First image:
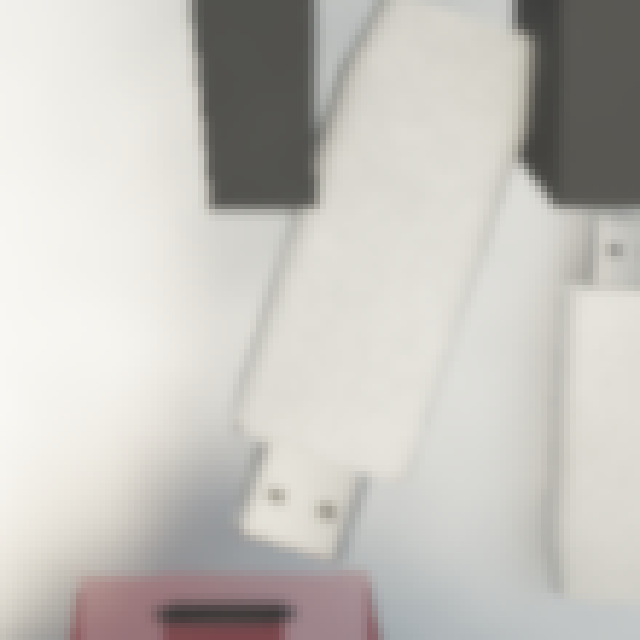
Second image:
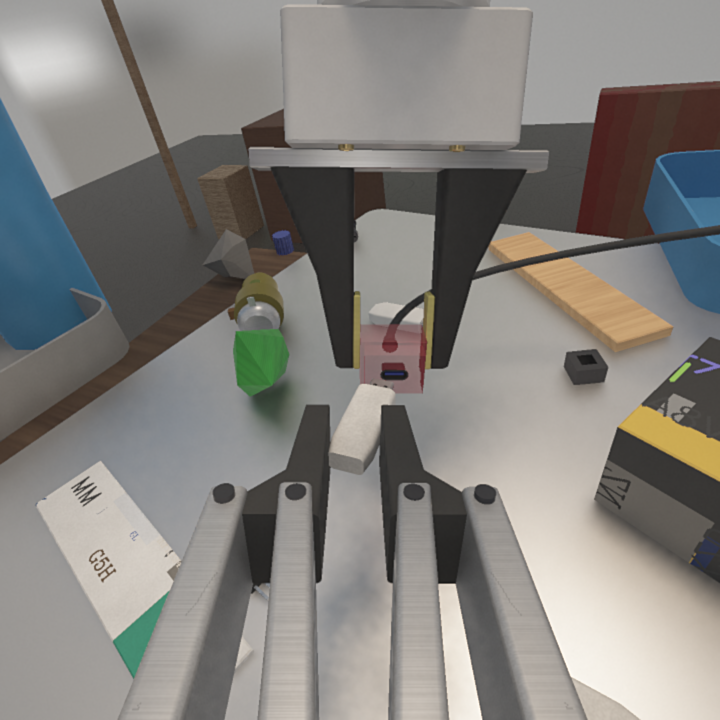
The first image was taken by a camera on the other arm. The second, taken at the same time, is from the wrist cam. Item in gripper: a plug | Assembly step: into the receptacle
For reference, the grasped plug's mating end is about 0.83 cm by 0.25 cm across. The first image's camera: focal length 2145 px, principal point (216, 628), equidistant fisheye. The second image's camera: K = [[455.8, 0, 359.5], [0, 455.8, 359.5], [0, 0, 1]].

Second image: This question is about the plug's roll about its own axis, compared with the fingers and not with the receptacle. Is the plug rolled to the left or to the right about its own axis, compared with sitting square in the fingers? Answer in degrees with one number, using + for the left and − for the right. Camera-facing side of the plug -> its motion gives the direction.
+1
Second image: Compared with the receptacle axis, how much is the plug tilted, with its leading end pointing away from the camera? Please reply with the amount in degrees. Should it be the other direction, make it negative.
-6
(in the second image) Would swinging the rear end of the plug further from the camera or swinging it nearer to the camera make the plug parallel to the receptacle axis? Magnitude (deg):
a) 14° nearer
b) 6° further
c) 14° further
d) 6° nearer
d
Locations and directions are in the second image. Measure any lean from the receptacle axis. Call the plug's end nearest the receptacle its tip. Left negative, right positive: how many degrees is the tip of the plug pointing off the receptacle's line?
20°
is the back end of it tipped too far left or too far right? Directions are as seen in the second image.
left
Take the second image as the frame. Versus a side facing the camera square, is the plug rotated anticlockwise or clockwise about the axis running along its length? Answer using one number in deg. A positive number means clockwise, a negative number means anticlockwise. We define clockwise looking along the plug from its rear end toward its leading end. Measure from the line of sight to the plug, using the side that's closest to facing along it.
-18
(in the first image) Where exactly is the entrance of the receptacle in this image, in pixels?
(224, 613)
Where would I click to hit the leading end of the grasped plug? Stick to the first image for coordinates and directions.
(285, 545)
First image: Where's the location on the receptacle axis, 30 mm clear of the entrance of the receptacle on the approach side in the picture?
(217, 189)
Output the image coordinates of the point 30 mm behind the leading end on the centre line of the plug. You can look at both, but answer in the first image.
(421, 129)
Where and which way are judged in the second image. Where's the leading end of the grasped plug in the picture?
(382, 382)
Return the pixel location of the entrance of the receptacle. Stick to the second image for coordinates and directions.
(394, 375)
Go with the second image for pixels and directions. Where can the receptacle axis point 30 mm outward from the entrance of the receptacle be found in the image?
(401, 424)
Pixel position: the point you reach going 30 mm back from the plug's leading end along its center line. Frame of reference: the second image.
(354, 443)
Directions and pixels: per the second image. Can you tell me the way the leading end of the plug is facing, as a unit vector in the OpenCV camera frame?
[0.31, -0.56, 0.77]
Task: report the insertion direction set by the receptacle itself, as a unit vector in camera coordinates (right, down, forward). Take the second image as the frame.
[-0.01, -0.46, 0.89]
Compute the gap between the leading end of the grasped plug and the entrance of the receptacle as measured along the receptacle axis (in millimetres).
4.9 mm
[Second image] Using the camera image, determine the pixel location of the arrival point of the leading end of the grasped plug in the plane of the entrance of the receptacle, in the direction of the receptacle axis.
(382, 375)
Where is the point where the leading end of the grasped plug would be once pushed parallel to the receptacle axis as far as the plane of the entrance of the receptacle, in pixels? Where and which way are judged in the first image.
(285, 611)
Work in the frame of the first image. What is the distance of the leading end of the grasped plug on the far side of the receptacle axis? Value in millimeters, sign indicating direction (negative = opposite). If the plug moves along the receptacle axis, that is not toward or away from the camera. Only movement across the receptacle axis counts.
+0.3
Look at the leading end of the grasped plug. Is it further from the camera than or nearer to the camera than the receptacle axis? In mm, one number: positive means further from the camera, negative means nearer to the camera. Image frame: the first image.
+0.3
